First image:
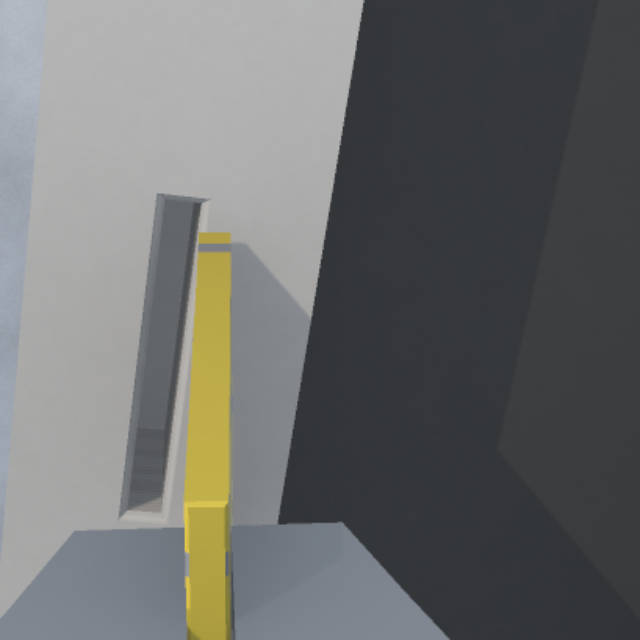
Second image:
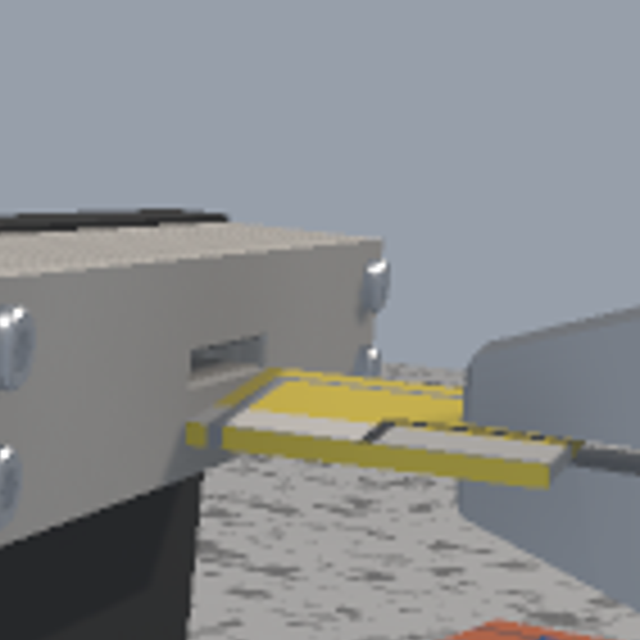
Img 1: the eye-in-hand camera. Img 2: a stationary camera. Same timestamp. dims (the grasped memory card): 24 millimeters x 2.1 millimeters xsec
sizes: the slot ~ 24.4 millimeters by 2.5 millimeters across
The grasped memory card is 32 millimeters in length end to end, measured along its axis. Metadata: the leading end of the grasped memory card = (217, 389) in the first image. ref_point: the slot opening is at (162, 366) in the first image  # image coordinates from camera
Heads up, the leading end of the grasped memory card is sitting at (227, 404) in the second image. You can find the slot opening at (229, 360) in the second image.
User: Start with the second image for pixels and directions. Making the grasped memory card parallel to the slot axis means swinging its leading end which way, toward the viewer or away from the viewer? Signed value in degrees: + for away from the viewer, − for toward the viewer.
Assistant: -2
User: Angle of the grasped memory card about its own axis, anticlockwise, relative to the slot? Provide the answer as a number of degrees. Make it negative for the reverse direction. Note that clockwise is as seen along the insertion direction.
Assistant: 8
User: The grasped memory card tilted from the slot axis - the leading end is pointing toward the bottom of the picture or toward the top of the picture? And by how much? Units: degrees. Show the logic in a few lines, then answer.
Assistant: Leading end at (227, 404)
30 mm back along its center line: (553, 442)
If it were straight, that would be at (555, 448)
The difference has a component of 5.8 px toward the top of the picture
At about 11.43 px/mm, that's 5.8 / 11.43 = 0.5 mm
Its back end leans asin(0.5 / 30) = 1° that way, so its leading end points toward the bottom of the picture
=> 1° down
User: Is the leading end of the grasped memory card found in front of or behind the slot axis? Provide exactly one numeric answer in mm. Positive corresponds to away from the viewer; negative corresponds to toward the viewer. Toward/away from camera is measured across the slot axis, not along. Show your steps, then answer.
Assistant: The second image: leading end at (227, 404), slot at (229, 360)
The first image: leading end at (217, 389), slot at (162, 366)
Let g be the gap along the axis, d the offset away from the second image's camera, and s the offset downward in the second image
s ≈ 4.0 mm
In the second image it looks 0.3 mm out along the axis: 0.96 g + 0.26 d = 0.3
In the first image it looks 1.4 mm out along the axis: 0.45 g - 0.88 d + 0.16 s = 1.4
Solving: g = 0.5 mm, d = -0.6 mm
=> -0.6
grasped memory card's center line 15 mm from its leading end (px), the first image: (214, 511)
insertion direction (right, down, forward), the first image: [-0.09, -0.39, 0.92]
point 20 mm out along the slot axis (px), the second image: (444, 388)
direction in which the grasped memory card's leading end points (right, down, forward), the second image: [-0.93, -0.09, 0.35]
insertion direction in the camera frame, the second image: [-0.94, -0.11, 0.32]
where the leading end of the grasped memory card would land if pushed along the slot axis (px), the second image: (222, 403)
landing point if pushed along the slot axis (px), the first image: (216, 385)
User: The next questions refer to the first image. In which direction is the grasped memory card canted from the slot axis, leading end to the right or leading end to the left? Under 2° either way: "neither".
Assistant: neither
